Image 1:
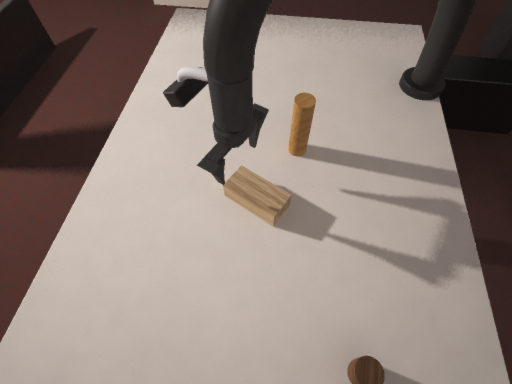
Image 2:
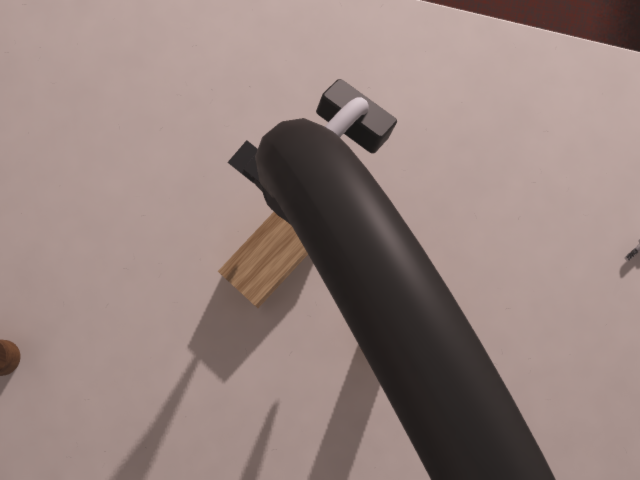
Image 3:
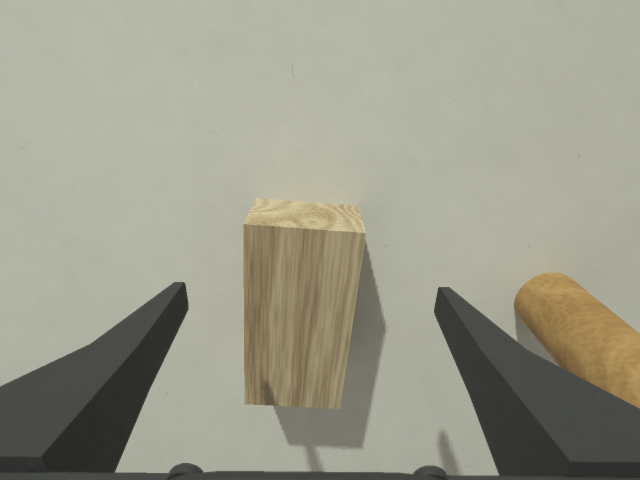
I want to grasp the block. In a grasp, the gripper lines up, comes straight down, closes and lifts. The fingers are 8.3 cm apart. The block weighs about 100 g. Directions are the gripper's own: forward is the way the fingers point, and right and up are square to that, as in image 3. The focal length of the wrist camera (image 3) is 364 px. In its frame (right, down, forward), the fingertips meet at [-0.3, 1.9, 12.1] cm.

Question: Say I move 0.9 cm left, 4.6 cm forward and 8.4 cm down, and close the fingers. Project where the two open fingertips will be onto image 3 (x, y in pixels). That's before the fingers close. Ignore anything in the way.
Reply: [218, 378] and [371, 380]

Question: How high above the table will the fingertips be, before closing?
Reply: 2.1 cm

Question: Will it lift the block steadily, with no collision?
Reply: Yes.
